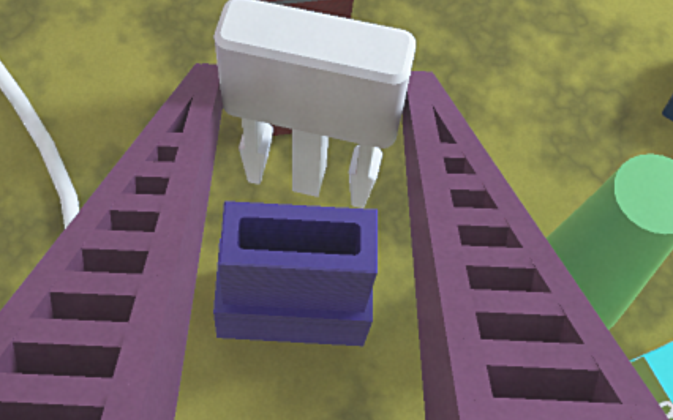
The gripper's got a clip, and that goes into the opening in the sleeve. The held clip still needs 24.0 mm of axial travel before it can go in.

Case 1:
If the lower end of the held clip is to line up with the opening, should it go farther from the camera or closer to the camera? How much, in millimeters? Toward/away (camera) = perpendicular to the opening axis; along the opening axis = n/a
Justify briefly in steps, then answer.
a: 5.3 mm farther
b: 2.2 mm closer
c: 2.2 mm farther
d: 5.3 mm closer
Tip at (309, 179), opening at (299, 235)
Gap along the axis ≈ 24.0 mm
Pushed straight in, it lands at (303, 226)
Its miss has a component of 9.6 px farther from the camera
Scale that way ≈ 4.42 px/mm
Offset = 9.6 / 4.42 = 2.2 mm
So: b

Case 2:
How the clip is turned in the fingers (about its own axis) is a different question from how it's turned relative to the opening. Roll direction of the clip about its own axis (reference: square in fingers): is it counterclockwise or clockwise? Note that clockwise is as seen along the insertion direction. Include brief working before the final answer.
Across its tip, its midline runs from (251, 166) to (367, 193)
Square in the fingers, that would run from (249, 177) to (368, 182)
So it's rolled about 12° clockwise
So: clockwise

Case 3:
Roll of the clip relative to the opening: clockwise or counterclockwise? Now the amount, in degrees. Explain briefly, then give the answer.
Across its tip, its midline runs from (251, 166) to (367, 193)
Matched to the opening, that would run from (249, 177) to (368, 182)
So it's rolled about 12° clockwise
So: 12° clockwise

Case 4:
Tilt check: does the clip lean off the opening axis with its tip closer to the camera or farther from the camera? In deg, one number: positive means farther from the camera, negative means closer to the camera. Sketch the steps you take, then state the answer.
Tip at (309, 179)
30 mm back along its center line: (312, 100)
If it were straight, that would be at (318, 103)
The difference has a component of 2.3 px farther from the camera
At about 5.35 px/mm, that's 2.3 / 5.35 = 0.4 mm
Its upper end leans asin(0.4 / 30) = 1° that way, so its tip points closer to the camera
So: -1

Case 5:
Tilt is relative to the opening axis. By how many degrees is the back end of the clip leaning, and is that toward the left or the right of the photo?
2°, toward the left.

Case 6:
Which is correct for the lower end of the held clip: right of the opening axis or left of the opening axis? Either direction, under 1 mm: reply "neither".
neither

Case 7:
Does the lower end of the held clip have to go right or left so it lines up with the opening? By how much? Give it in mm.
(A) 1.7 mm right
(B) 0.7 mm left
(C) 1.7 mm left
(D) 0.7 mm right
B
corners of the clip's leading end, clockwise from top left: (256, 151), (371, 177), (364, 208), (247, 181)
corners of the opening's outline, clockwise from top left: (239, 216), (361, 223), (360, 255), (236, 248)
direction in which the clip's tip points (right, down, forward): [0.02, 0.49, 0.87]
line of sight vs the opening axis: 21°
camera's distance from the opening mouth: 20.7 cm
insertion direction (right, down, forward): [-0.01, 0.47, 0.88]
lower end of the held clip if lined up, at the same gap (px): (304, 189)
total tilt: 2°
